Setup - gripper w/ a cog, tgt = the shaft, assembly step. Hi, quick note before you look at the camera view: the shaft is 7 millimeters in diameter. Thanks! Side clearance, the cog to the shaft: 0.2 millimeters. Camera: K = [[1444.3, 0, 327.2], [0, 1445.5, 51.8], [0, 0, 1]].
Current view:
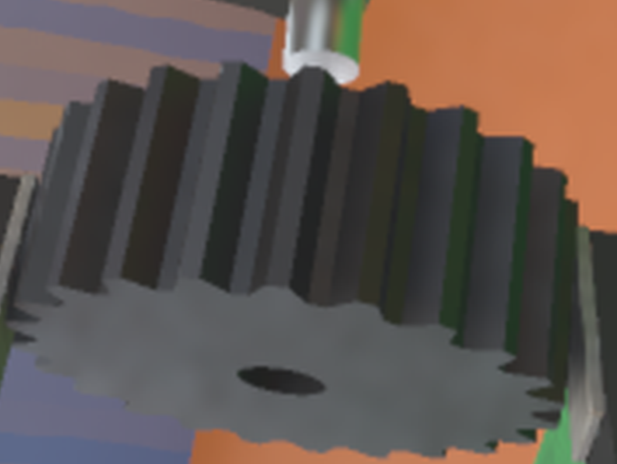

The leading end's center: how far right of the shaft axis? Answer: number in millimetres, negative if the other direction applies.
0
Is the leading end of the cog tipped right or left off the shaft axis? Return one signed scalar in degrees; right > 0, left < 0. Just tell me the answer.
4
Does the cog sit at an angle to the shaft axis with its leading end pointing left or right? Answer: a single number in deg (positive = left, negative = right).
-4
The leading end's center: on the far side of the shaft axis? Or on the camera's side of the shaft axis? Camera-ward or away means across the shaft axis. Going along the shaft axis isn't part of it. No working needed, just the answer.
far side
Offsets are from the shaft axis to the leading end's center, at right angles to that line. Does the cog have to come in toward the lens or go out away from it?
in
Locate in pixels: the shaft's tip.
[321, 68]
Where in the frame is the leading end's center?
[312, 189]
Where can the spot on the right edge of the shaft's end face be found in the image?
[359, 71]
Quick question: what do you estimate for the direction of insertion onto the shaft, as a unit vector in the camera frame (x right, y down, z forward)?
[0.08, -0.88, 0.47]
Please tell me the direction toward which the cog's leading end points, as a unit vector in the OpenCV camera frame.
[0.14, -0.87, 0.48]
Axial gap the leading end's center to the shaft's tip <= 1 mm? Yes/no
no
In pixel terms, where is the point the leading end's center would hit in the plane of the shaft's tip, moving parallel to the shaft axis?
[323, 74]
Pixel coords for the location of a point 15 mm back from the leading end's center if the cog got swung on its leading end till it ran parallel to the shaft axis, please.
[297, 354]
